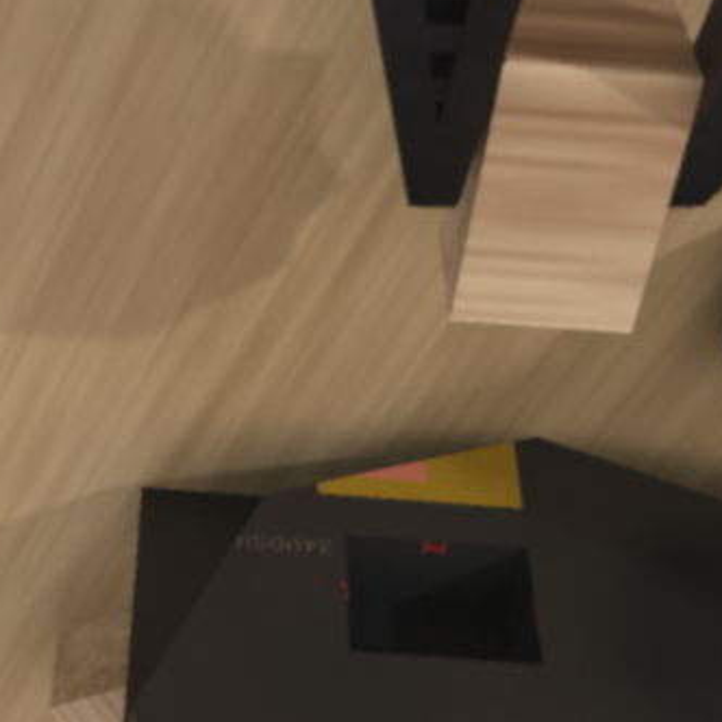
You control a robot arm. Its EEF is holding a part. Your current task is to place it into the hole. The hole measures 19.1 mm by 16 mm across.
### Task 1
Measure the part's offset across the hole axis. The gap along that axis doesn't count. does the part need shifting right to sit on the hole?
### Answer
no

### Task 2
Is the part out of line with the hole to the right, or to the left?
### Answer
right

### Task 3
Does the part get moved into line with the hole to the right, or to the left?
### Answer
left

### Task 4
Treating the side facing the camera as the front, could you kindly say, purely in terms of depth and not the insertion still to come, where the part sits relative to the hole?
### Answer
In front of it
